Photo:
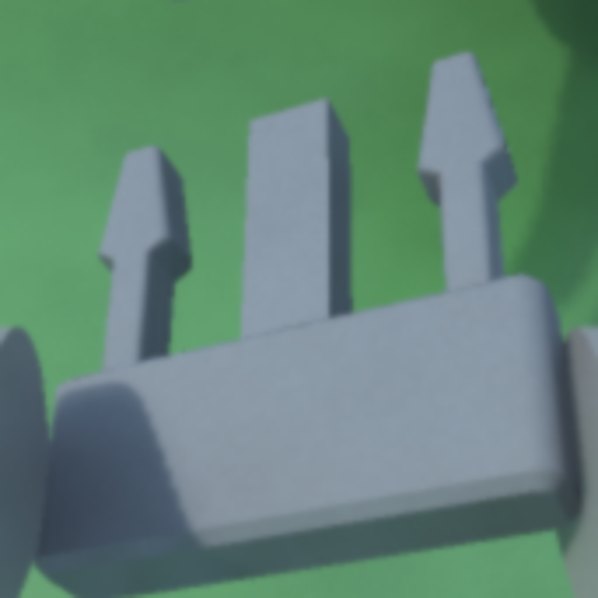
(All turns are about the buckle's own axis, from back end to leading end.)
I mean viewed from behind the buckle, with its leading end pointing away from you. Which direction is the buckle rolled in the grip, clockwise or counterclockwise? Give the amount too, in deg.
Counterclockwise, 22°
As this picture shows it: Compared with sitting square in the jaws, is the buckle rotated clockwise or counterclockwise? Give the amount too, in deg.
Counterclockwise, 22°
